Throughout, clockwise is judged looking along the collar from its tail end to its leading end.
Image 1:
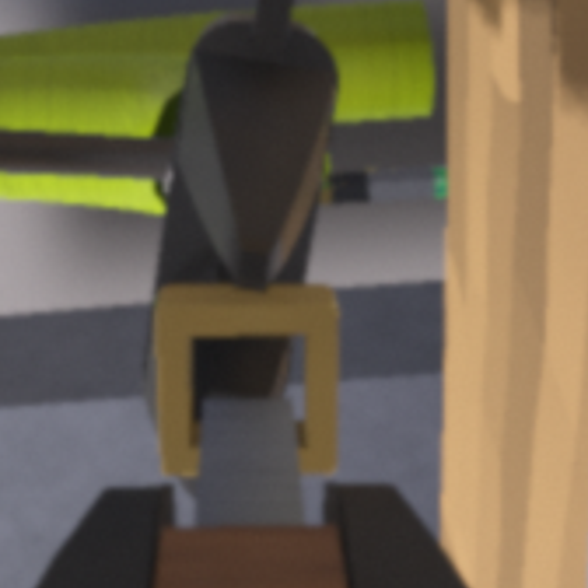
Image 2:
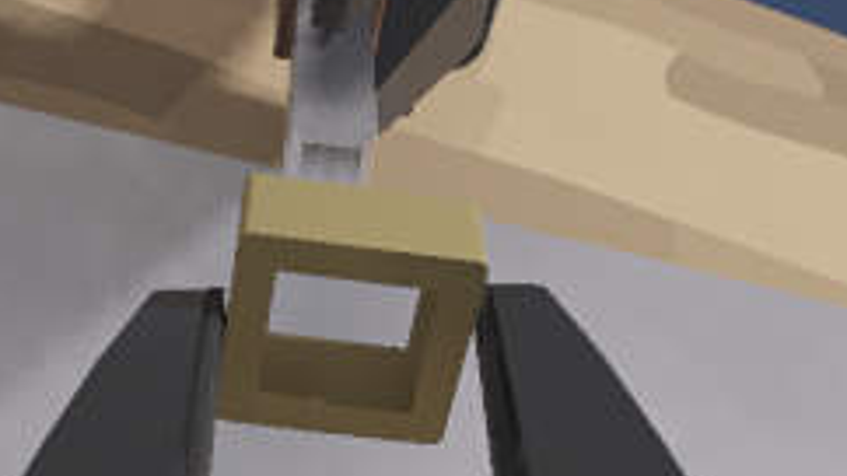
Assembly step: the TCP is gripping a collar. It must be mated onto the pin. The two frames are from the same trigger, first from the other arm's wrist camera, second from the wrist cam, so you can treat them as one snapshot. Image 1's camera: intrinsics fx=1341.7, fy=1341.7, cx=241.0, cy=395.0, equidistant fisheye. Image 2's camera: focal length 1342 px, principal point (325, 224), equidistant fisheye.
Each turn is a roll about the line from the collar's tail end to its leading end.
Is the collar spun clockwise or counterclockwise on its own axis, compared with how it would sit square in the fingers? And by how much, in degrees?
10 degrees clockwise
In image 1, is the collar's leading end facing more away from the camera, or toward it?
Toward
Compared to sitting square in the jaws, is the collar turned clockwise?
Yes
